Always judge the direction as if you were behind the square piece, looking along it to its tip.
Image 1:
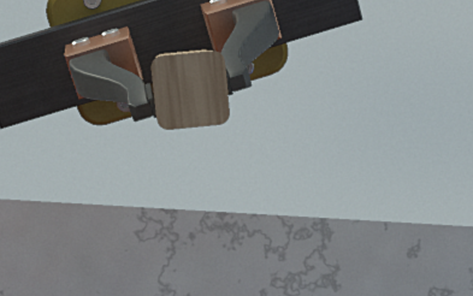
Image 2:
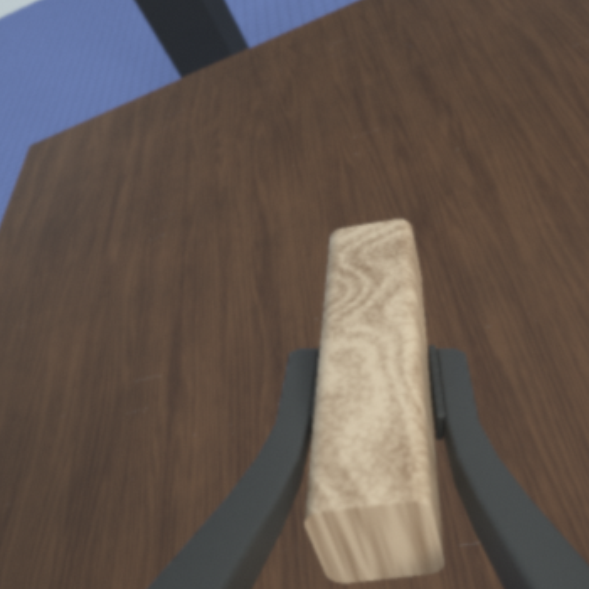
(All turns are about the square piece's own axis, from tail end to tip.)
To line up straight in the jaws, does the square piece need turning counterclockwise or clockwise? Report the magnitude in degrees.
clockwise, 11.1°
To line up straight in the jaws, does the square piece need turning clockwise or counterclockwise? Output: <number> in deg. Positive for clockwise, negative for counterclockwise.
11.1
